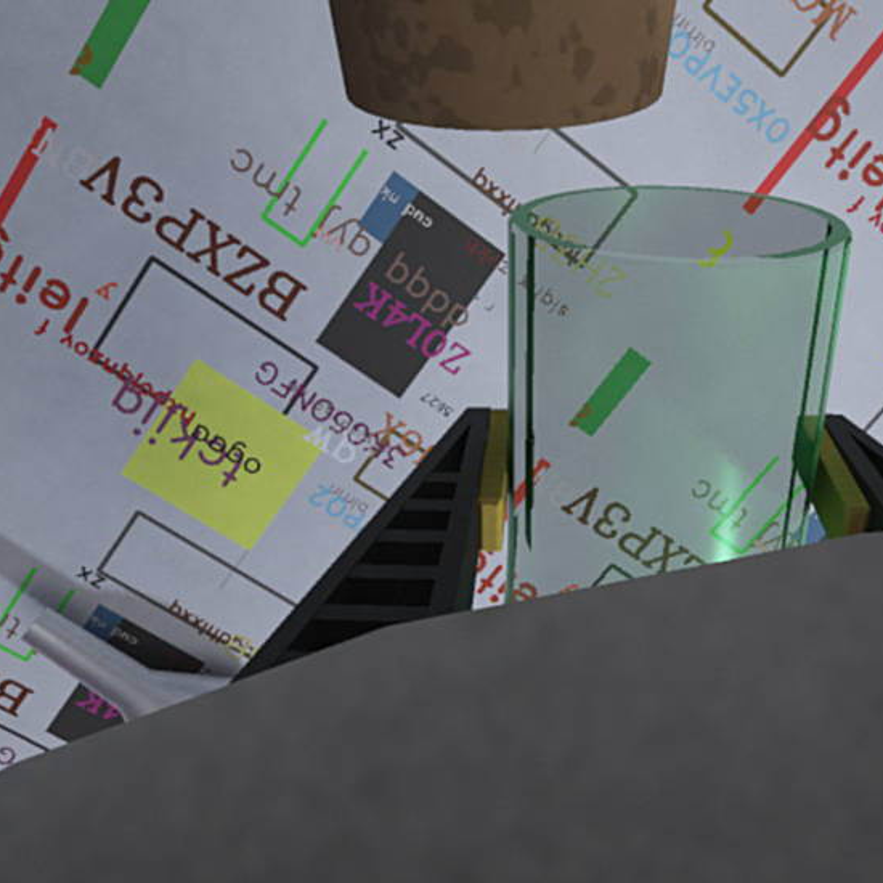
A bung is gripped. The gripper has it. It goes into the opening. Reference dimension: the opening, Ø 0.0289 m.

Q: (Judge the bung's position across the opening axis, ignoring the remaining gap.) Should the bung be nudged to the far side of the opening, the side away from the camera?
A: Yes
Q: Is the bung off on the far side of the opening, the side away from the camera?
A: No
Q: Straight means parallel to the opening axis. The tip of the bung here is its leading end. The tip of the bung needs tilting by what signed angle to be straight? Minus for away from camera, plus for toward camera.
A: +7°
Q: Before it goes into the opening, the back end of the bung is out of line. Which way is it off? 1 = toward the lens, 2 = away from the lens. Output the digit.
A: 1
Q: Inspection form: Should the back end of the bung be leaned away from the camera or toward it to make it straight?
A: The back end should be leaned 7° away from the camera.
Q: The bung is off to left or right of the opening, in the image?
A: Left
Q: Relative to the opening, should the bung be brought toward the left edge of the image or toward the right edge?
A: It should be brought toward the right edge.
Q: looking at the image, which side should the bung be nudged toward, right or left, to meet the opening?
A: right
